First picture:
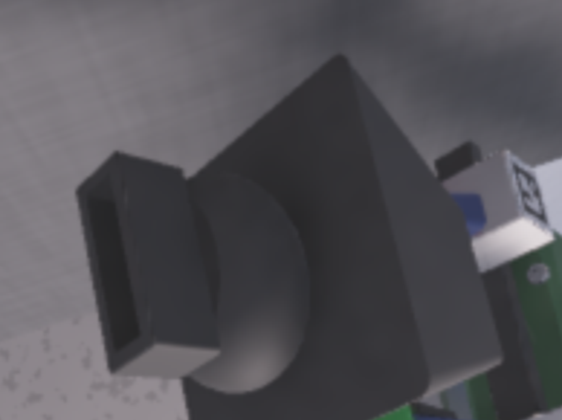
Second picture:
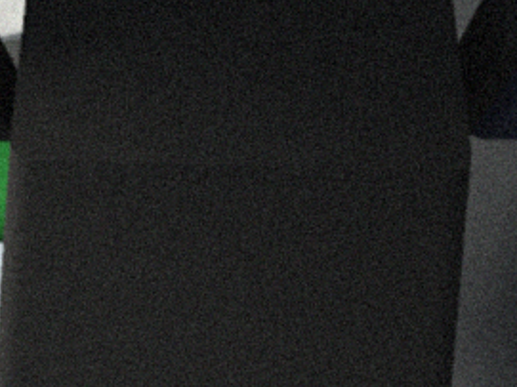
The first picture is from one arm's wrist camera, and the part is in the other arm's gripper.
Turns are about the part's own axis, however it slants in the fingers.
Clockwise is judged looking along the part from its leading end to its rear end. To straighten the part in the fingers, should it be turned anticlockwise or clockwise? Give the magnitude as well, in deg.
0 deg
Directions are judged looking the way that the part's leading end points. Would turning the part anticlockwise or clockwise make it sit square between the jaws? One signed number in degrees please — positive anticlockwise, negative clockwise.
0
